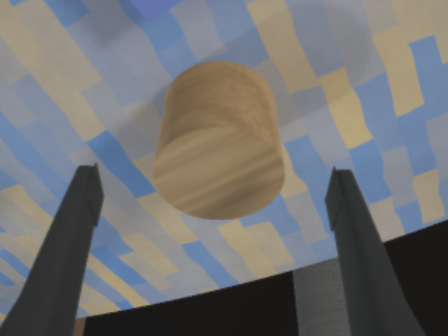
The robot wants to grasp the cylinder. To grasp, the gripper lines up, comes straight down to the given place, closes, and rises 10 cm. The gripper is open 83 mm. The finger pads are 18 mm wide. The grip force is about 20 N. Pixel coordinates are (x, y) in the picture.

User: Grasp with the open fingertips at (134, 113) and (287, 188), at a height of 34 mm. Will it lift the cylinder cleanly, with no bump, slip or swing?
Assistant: Yes
